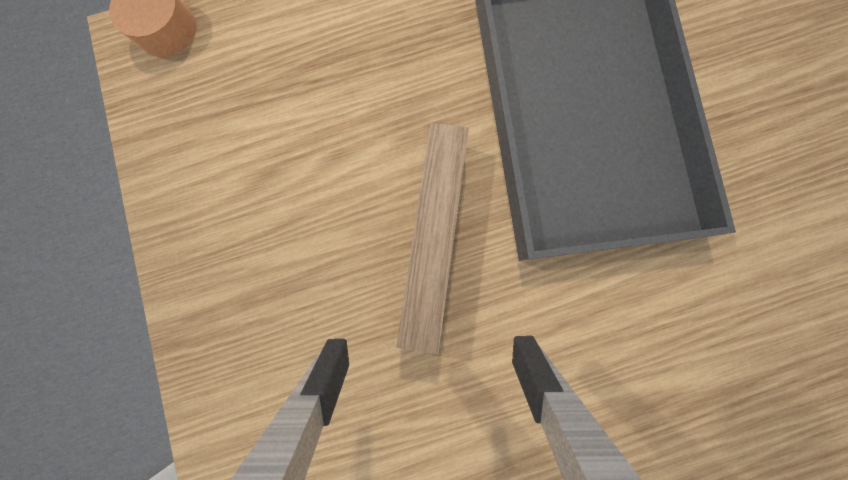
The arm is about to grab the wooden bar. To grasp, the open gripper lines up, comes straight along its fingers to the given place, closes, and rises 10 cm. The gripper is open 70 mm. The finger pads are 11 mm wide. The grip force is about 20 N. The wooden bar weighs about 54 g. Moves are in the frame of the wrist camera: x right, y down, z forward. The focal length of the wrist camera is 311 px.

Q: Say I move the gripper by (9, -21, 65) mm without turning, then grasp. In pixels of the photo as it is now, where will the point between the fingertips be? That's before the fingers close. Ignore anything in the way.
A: (442, 281)

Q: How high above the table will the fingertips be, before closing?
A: 9 mm

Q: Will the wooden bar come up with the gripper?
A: Yes

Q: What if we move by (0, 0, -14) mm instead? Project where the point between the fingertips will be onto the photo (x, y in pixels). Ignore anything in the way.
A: (431, 364)

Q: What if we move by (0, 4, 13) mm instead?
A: (429, 348)
